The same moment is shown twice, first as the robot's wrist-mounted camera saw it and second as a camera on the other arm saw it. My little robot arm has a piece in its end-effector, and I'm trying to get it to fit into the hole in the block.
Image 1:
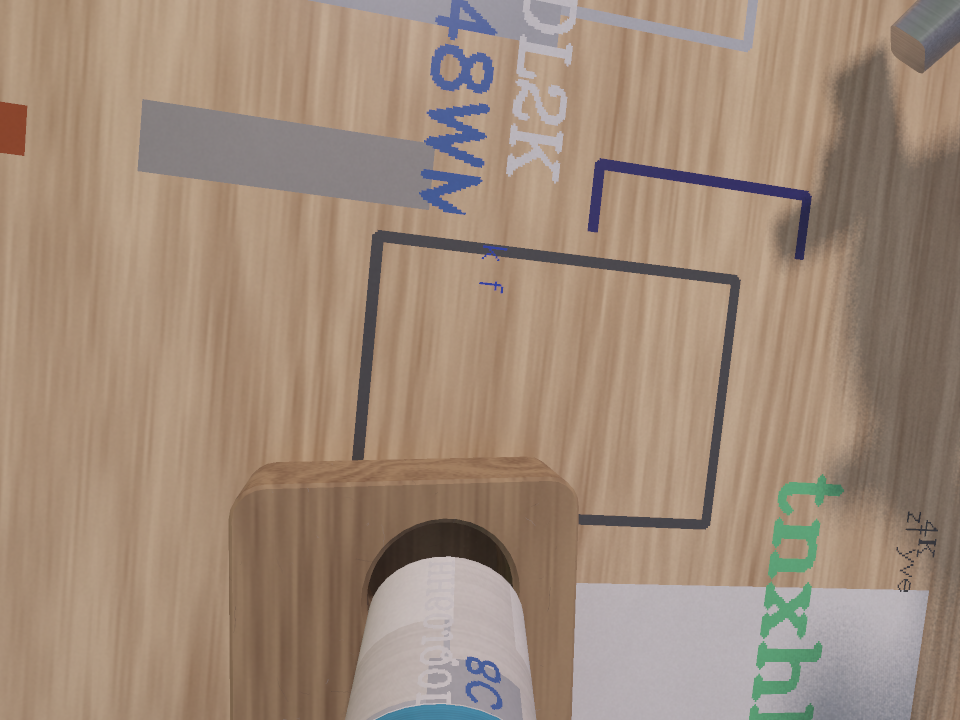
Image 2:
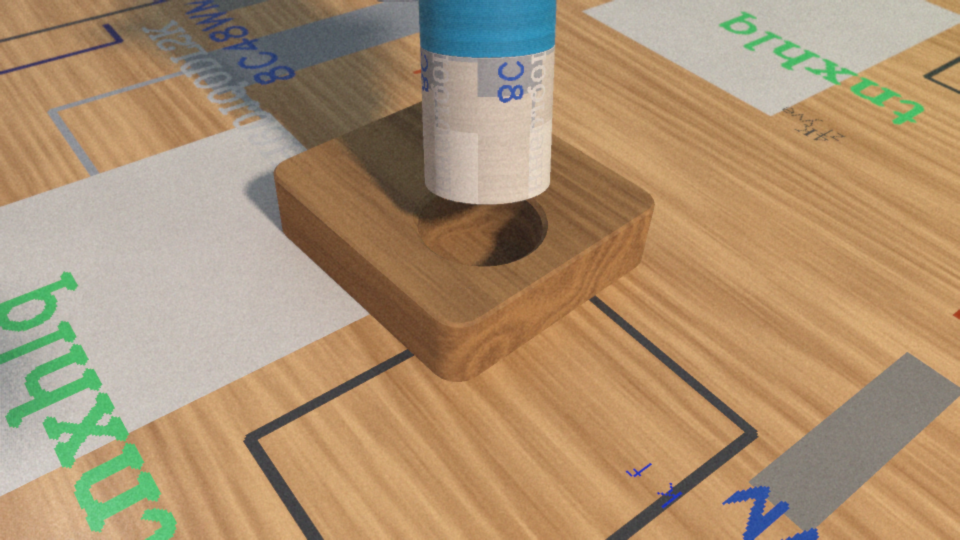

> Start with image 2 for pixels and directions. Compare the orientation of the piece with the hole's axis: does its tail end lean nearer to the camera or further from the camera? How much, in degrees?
further, 16.4°

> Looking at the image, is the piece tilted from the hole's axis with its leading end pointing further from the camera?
no

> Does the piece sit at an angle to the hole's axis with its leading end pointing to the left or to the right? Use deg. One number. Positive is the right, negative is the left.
3.3

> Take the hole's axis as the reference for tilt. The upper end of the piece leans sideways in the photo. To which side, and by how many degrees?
Left, 3.3°

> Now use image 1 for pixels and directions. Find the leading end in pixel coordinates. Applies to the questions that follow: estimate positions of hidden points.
[446, 621]

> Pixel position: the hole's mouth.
[442, 596]

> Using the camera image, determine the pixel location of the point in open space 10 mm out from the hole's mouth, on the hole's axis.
[448, 617]

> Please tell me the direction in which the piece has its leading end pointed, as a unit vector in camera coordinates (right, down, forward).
[-0.01, -0.31, 0.95]

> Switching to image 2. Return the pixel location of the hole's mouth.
[480, 220]

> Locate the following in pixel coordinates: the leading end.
[487, 181]

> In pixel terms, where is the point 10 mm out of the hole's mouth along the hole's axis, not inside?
[482, 191]

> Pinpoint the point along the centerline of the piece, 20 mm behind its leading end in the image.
[487, 107]

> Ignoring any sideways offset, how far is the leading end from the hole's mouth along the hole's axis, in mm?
13 mm

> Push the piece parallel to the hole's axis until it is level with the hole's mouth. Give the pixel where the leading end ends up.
[484, 220]

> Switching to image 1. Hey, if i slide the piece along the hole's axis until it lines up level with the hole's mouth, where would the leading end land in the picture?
[438, 593]

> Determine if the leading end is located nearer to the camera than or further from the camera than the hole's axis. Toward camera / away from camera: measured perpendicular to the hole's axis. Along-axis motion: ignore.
nearer
